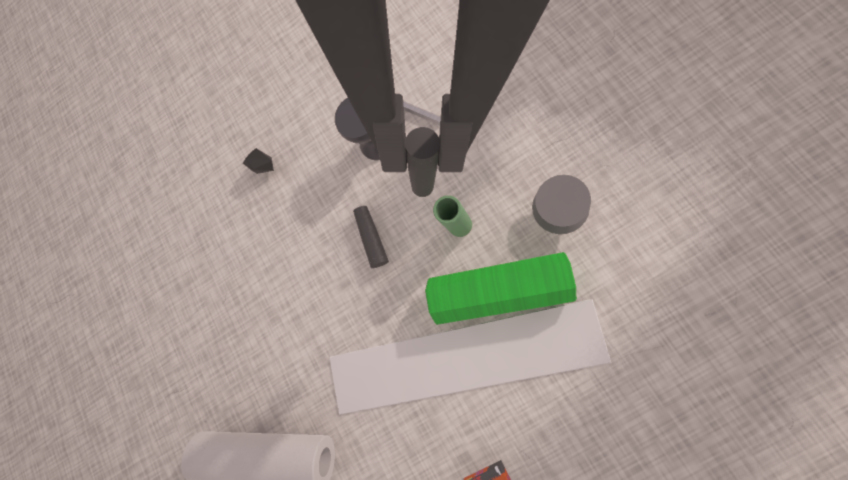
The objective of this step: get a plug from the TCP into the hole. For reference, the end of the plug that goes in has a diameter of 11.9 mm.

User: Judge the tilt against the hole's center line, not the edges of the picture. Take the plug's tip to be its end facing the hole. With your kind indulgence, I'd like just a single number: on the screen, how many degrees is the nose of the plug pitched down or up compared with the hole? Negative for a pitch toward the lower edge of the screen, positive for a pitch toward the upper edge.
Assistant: -7°

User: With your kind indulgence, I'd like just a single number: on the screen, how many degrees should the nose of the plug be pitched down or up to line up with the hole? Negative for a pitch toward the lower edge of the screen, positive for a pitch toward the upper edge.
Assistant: +7°

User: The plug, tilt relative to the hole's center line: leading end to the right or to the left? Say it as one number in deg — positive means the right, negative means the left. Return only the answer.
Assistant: -14

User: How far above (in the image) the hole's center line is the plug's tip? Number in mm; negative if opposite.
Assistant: 2

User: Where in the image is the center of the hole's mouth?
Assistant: (447,209)

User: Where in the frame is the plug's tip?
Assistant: (422,186)

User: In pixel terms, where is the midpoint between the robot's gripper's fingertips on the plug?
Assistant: (422,159)

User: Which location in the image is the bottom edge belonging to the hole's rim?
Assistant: (447,220)

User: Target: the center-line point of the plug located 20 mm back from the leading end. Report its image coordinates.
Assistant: (422,167)

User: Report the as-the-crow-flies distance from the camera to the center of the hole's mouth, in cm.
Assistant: 22.9 cm

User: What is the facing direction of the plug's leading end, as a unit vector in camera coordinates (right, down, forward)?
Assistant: [0.00, 0.26, 0.96]

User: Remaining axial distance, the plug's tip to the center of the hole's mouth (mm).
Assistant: 41 mm

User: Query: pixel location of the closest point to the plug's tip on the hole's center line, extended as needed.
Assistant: (430,189)

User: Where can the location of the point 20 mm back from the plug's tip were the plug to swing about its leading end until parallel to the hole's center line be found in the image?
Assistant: (410,173)

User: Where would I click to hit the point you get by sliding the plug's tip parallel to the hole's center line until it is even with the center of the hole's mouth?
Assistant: (440,206)
